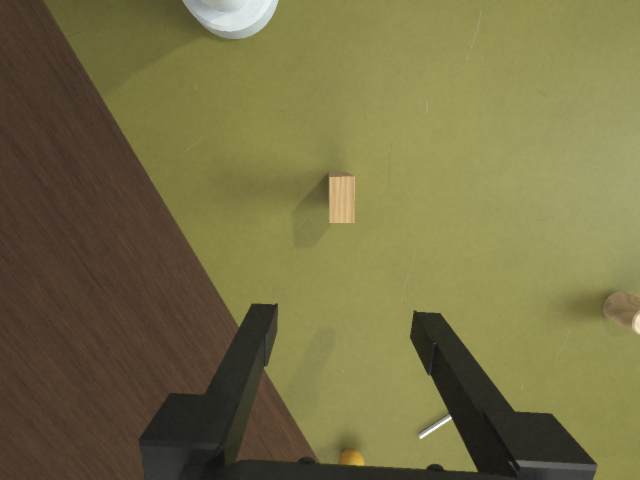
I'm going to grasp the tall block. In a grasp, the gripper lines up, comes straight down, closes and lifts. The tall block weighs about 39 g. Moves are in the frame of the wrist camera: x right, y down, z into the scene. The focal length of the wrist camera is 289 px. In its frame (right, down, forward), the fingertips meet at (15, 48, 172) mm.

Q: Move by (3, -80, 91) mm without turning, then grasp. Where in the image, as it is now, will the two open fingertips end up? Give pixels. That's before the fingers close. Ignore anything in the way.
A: (295, 203) and (383, 207)

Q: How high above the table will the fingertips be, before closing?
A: 53 mm

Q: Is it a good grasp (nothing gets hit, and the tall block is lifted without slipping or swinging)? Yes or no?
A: Yes
